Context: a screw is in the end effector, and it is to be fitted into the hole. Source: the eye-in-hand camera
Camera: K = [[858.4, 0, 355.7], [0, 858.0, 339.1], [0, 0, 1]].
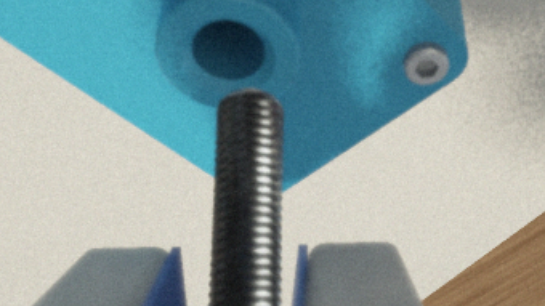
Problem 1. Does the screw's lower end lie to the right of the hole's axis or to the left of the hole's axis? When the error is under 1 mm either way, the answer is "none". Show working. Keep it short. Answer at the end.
Tip at (250, 108), hole at (228, 58)
Gap along the axis ≈ 7.7 mm
Pushed straight in, it lands at (252, 63)
Its miss has a component of 24.9 px right
Scale that way ≈ 8.26 px/mm
Offset = 24.9 / 8.26 = 3.0 mm
Final answer: right

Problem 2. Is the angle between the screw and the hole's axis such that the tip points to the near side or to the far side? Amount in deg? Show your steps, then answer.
If it were straight, the screw would be seen about 43° from end-on
It's seen about 53° from end-on
Its back end leans 53 - 43 = 10° to the far side, so its tip points to the near side
Final answer: 10 degrees to the near side

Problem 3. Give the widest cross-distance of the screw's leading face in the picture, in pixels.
65

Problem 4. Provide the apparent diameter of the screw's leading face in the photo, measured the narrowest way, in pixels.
40

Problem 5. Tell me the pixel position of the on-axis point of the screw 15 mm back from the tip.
(247, 218)

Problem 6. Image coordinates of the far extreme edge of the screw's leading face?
(248, 127)

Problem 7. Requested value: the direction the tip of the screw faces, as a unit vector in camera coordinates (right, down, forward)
[-0.02, -0.93, 0.38]

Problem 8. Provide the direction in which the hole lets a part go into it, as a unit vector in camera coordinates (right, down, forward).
[-0.03, -0.85, 0.53]

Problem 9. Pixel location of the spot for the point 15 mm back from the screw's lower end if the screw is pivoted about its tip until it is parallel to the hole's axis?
(245, 205)
